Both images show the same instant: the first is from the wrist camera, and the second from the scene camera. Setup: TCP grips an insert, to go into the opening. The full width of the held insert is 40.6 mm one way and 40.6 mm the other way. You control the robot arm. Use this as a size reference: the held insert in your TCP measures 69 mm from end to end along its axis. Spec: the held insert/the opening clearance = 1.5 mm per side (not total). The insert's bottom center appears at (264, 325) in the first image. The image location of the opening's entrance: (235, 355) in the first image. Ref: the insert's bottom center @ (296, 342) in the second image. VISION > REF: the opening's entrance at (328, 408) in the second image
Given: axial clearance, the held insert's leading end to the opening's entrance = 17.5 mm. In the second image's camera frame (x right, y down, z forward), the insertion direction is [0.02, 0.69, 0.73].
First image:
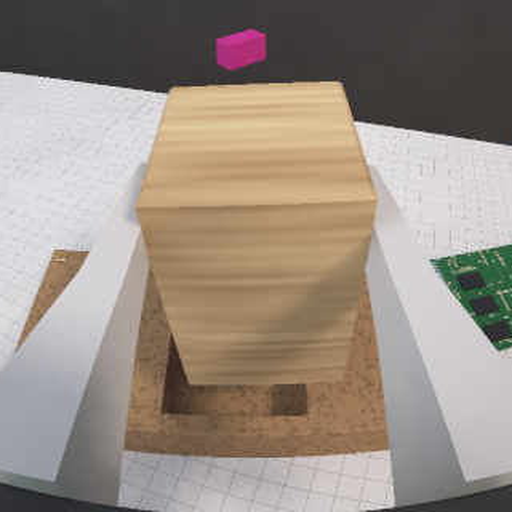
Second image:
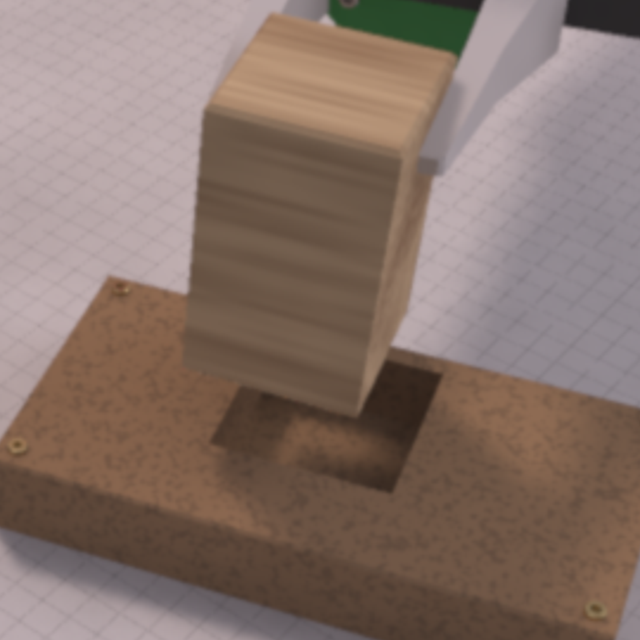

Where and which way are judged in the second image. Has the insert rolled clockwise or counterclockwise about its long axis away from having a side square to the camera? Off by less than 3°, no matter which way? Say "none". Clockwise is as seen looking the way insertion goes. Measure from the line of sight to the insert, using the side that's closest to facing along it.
clockwise
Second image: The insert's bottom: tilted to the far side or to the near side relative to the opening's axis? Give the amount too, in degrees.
near side, 0.8°
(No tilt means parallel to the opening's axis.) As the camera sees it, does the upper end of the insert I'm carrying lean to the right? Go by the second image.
Yes
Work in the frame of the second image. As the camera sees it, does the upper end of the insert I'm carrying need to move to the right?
No
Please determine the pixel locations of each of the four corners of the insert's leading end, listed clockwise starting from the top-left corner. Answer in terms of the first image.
(204, 276), (323, 273), (336, 379), (194, 382)
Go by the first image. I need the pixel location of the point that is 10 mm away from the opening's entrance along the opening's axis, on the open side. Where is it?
(234, 339)
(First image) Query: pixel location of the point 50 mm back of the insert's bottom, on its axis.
(258, 200)
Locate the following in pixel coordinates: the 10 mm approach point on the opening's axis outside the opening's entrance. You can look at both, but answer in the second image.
(331, 376)
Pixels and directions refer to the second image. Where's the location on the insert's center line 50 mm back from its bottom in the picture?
(322, 156)
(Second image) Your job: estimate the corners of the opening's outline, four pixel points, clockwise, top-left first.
(270, 330), (443, 374), (392, 494), (208, 443)
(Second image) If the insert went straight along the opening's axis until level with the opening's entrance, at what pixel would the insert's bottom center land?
(291, 399)
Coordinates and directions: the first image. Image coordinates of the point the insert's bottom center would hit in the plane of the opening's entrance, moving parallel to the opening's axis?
(264, 355)
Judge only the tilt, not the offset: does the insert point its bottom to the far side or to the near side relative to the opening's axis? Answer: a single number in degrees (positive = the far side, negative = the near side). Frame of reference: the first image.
1.3
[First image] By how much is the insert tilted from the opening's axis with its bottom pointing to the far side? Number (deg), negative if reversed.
1.3
